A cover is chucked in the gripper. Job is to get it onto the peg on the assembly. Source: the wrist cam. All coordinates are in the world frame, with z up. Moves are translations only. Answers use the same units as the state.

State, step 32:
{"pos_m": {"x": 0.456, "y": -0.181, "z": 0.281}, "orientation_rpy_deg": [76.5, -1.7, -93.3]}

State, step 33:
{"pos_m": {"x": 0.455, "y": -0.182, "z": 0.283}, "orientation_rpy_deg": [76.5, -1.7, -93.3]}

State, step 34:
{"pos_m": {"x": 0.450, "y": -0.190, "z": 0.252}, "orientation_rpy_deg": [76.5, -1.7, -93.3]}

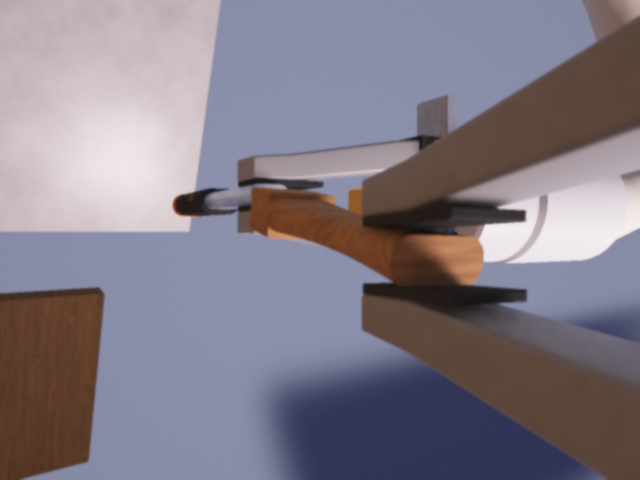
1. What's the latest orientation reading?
[76.5, -1.7, -93.3]
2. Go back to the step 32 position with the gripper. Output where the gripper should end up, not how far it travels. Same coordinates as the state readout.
{"x": 0.456, "y": -0.181, "z": 0.281}
